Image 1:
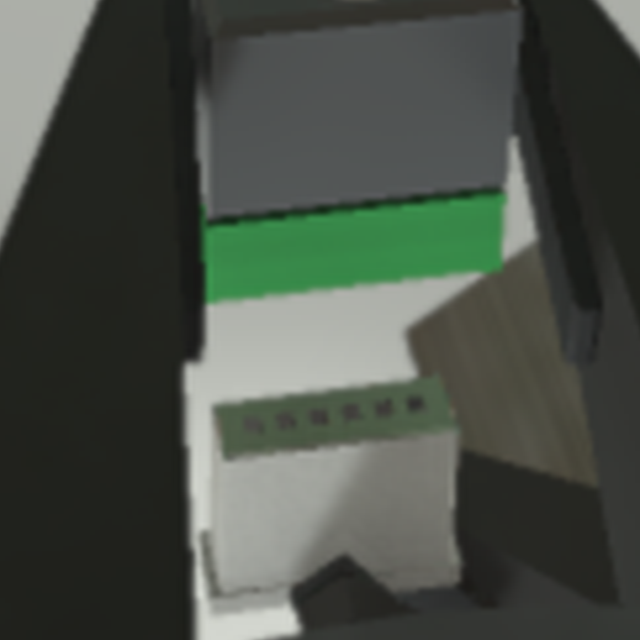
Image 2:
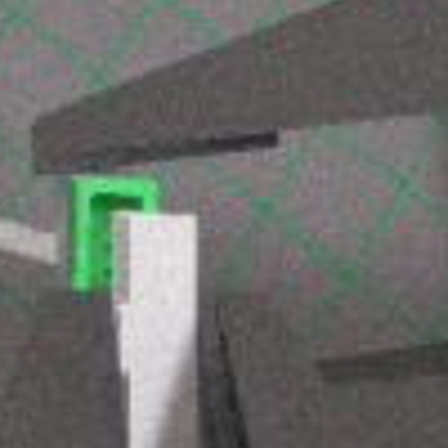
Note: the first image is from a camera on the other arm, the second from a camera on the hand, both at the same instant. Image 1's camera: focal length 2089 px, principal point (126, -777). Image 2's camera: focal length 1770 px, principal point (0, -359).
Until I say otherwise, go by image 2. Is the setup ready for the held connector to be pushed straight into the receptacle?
Yes. It's lined up and straight, so guide it straight in.
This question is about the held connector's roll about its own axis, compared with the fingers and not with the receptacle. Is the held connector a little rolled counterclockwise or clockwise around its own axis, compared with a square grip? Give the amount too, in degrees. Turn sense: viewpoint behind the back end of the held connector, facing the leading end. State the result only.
0 deg
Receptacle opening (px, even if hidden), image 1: (340, 245)
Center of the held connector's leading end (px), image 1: (335, 414)
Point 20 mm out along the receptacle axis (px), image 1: (331, 451)
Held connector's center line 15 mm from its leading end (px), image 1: (328, 559)
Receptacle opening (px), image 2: (116, 290)
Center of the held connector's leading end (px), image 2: (138, 314)
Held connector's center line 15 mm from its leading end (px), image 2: (161, 338)
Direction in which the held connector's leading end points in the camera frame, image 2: [-0.06, 0.24, 0.97]
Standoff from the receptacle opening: 16.3 mm
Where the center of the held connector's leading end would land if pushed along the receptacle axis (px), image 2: (116, 292)
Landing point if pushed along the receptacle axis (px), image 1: (343, 245)
